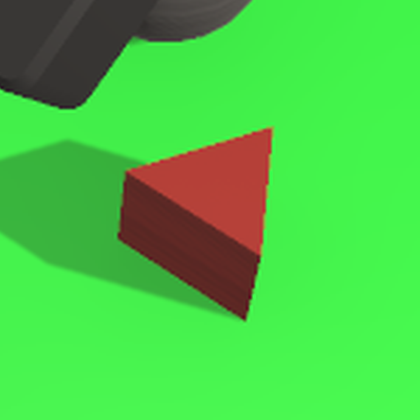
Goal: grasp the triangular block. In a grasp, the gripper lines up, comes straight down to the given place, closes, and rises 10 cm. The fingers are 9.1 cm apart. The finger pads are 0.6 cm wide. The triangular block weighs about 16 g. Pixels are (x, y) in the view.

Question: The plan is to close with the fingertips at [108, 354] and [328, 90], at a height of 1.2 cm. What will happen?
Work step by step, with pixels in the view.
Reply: Way in: clear.
The fingers overlap it by 1.9 cm from their tips.
Width at the pads: 3.0 cm
Once gripped, the pads press on it head-on.
Weight: about 16 g
Center of mass: [213, 218], 0.6 cm horizontally from the middle of where it's gripped
The pads can hold that.
Answer: It's held firmly, and lifts cleanly.
